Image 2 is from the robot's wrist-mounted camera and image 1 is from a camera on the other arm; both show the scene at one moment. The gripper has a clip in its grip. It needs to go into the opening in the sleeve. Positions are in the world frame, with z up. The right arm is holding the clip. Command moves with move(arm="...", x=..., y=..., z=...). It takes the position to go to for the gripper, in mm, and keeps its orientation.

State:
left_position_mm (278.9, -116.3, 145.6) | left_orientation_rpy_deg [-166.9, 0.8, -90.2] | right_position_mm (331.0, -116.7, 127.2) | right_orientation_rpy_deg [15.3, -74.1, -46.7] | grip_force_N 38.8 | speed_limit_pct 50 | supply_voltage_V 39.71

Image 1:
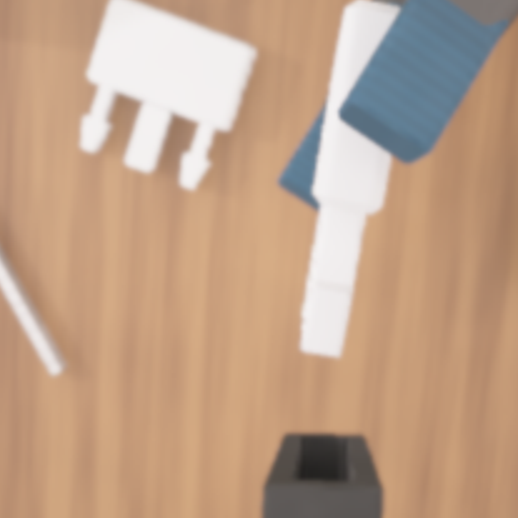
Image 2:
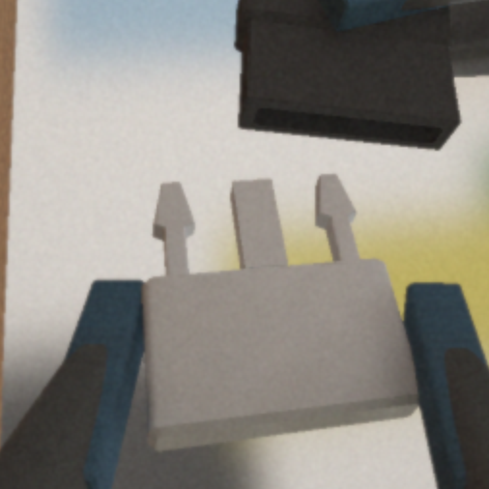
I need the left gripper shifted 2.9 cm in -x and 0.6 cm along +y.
move(arm="left", x=249.9, y=-110.3, z=145.6)
